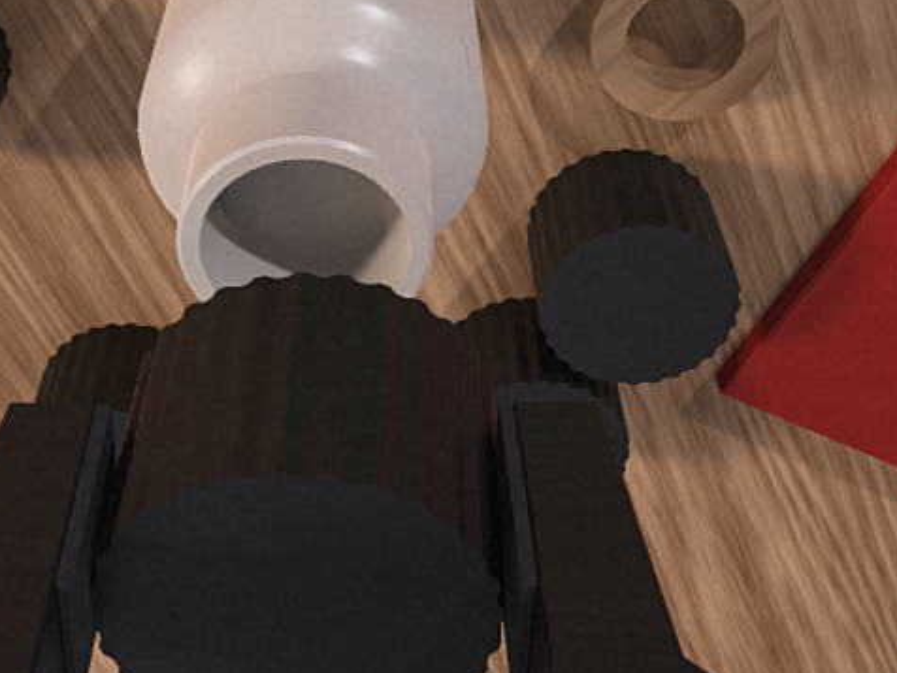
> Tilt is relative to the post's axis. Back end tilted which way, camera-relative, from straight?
Away from the camera.
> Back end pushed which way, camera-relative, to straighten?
Toward the camera.
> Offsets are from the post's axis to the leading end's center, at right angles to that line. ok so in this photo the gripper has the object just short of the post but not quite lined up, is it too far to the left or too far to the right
too far to the right
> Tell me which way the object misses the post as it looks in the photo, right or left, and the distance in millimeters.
Right, 2 millimeters
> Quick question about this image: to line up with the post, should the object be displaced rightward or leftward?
It should be displaced leftward.
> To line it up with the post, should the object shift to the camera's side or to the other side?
the camera's side
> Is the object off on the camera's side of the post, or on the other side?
the other side
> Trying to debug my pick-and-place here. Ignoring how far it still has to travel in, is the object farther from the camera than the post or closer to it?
Farther
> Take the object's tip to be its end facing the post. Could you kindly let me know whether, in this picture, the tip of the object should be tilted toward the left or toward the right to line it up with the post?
The tip should be tilted toward the left.
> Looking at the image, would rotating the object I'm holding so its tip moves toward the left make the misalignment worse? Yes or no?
No
